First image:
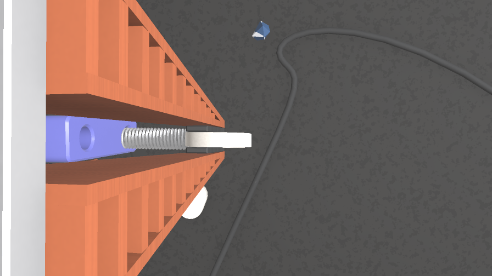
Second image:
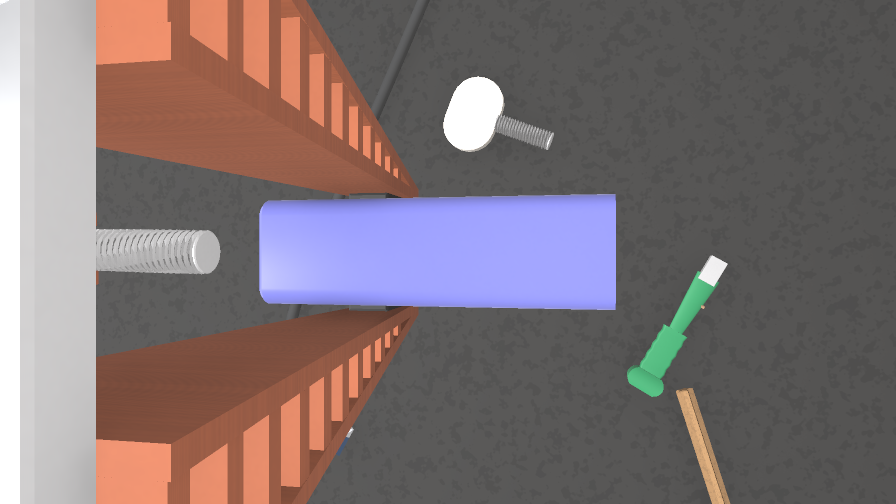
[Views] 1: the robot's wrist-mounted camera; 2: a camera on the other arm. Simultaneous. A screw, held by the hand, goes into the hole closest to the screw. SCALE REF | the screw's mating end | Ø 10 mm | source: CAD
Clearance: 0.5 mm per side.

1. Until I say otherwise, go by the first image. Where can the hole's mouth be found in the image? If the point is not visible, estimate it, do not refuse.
[87, 138]
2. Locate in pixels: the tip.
[125, 138]
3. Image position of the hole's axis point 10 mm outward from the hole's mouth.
[107, 138]
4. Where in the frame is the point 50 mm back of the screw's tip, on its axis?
[233, 139]
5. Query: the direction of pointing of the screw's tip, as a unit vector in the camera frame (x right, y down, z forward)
[-1.00, -0.02, 0.07]
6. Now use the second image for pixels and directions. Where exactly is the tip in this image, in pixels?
[208, 252]
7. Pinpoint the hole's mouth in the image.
[291, 252]
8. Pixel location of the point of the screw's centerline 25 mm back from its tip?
[113, 250]
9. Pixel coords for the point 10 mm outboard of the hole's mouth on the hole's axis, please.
[250, 252]
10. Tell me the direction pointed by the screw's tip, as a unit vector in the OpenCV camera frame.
[0.97, 0.02, -0.24]
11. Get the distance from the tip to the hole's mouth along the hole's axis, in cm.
1.93 cm
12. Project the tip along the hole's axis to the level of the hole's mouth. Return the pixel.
[288, 252]
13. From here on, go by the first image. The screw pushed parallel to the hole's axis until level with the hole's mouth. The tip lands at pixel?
[85, 138]
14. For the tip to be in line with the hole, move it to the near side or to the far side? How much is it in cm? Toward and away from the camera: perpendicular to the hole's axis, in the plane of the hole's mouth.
Far side, 0.16 cm
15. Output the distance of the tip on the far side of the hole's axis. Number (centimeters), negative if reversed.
-0.16
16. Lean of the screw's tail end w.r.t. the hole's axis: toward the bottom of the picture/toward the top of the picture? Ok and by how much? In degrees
Down, 1°
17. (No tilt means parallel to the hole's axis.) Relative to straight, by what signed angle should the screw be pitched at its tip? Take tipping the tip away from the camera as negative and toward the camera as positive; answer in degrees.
-2°
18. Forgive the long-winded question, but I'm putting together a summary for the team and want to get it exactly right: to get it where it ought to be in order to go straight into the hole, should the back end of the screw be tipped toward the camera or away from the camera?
Toward
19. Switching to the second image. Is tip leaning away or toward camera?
toward
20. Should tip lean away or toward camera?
away
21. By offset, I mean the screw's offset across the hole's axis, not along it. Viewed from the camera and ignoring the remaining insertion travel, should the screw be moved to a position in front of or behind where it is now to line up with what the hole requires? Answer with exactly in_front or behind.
behind
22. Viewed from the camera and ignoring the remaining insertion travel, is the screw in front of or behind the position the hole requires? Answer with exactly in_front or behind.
in_front
